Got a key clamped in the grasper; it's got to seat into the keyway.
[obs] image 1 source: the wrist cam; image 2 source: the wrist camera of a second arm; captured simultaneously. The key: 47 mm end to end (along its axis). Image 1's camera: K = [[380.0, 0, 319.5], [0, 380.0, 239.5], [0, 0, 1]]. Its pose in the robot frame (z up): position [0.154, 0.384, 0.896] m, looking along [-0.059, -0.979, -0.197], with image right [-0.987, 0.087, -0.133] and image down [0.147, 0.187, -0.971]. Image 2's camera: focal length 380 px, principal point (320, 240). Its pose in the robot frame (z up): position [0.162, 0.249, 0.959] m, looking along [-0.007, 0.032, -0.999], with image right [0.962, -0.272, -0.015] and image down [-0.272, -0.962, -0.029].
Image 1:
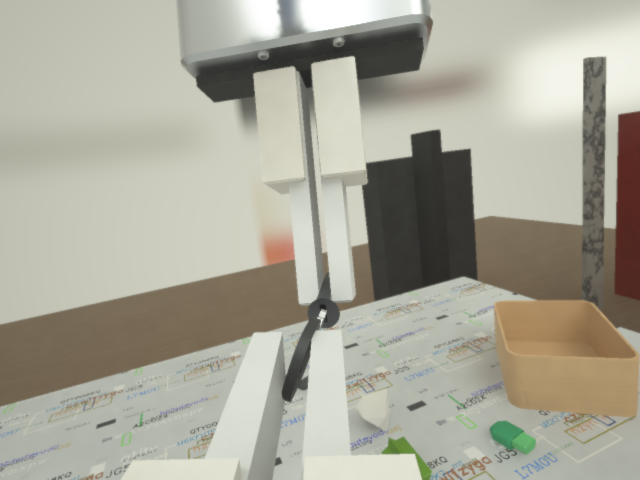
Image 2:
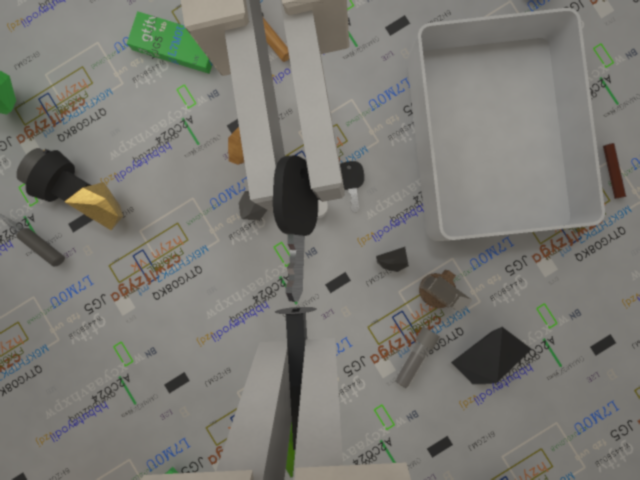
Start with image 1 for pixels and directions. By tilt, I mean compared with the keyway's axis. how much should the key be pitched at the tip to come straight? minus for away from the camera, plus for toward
-3°

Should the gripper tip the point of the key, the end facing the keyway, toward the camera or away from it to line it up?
Away from it

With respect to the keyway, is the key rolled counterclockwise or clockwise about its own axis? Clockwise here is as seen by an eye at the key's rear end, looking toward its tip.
clockwise

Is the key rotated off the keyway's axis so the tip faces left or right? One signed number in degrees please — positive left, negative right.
-5

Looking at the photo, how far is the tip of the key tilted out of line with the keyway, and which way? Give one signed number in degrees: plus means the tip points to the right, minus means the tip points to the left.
5°

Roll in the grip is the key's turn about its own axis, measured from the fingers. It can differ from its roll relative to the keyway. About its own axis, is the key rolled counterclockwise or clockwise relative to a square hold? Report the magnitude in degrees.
19° clockwise
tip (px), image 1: (323, 314)
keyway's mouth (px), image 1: (323, 313)
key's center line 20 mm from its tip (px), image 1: (312, 337)
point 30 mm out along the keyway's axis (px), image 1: (313, 347)
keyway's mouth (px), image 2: (295, 310)
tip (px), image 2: (293, 301)
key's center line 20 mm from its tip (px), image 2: (296, 239)
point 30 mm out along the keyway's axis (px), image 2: (290, 218)
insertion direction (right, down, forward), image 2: [0.06, 1.00, -0.02]
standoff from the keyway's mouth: 3.1 mm
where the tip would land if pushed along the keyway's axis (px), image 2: (294, 310)
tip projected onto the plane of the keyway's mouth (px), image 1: (324, 311)

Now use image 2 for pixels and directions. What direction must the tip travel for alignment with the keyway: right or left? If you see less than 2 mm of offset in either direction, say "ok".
ok

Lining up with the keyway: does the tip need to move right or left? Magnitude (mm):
0.5 mm right

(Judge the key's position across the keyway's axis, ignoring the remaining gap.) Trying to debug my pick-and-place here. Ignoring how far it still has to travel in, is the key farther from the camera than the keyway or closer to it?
Closer

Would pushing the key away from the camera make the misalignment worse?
No

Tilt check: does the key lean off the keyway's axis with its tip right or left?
left
